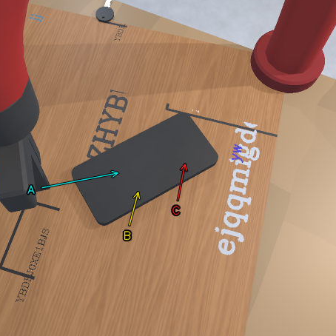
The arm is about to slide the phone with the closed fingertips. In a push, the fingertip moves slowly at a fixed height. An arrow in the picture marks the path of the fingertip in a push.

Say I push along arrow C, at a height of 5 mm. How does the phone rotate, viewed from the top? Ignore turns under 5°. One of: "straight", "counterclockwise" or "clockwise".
counterclockwise
